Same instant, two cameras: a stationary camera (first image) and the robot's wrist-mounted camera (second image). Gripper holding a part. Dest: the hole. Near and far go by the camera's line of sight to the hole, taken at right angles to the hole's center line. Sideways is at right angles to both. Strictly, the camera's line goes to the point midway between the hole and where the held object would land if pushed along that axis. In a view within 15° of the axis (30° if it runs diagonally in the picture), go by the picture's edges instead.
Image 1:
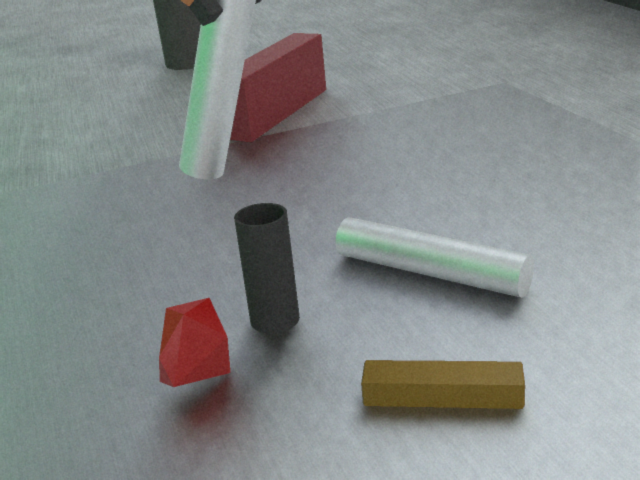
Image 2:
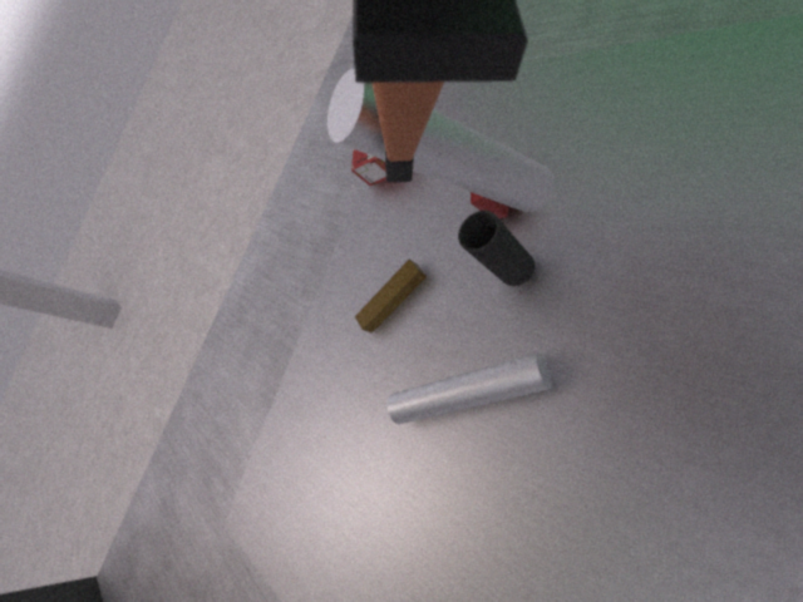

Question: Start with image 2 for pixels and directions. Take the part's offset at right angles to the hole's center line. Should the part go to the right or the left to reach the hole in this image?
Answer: The left
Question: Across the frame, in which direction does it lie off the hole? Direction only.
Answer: right
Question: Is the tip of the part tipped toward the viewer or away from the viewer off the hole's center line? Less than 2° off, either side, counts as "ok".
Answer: ok
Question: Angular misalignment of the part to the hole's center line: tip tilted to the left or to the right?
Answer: Right
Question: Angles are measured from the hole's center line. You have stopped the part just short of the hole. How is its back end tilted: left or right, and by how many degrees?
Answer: Left, 18.2°
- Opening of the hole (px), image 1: (260, 214)
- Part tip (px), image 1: (201, 168)
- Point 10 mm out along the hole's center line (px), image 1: (257, 194)
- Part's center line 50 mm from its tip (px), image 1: (218, 69)
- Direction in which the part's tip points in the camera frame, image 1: [-0.22, 0.84, 0.50]
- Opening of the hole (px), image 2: (477, 230)
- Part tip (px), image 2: (533, 189)
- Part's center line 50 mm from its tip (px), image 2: (460, 157)
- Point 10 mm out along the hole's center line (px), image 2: (469, 222)
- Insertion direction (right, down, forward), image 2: [0.60, 0.27, 0.76]
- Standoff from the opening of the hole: 0.0158 m
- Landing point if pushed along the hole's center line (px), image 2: (544, 205)
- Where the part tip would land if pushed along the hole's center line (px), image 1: (206, 198)
